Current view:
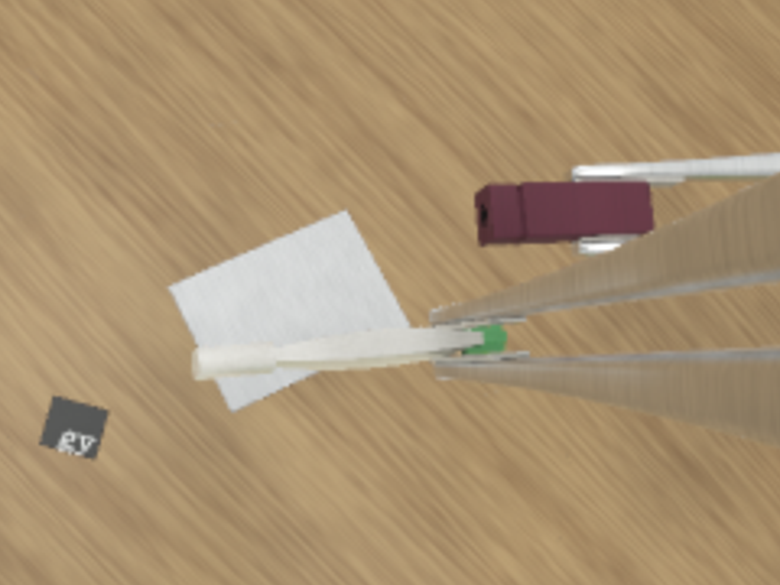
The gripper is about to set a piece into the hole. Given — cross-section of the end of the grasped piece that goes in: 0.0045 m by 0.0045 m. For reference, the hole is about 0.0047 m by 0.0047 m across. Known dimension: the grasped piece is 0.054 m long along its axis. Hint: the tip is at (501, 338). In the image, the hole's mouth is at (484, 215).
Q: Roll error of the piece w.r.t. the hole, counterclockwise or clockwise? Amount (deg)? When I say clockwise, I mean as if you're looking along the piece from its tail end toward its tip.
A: Unclear from this view: somewhere between 20° clockwise and 40° counterclockwise. I'd look again from closer, or from another side.

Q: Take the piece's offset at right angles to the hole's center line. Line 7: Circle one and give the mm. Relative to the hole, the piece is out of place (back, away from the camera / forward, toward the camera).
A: Forward, toward the camera, 25.9 mm

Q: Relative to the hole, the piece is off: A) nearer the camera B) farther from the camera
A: A

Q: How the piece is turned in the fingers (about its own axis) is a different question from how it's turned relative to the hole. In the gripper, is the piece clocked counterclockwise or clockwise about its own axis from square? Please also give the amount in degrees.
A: Hard to tell from this view: probably between 12° clockwise and 48° counterclockwise. I'd look again from closer, or from another side.

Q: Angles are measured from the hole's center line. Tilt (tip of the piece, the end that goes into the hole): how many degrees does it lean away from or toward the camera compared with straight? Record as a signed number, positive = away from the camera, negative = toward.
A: 9°

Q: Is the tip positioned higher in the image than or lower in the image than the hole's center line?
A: Lower

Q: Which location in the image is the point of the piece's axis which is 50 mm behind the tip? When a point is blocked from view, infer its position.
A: (221, 362)

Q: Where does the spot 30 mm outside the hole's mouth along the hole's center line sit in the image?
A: (336, 222)

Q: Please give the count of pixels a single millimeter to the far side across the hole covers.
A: 1.5

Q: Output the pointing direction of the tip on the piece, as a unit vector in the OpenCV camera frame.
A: [0.96, -0.08, 0.28]

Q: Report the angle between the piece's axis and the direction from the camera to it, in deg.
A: 63°

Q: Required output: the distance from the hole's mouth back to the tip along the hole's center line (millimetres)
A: 6.0 mm

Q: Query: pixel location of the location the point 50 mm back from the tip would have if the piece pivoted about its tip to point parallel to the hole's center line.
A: (215, 358)

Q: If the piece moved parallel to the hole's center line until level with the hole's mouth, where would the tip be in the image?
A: (533, 336)
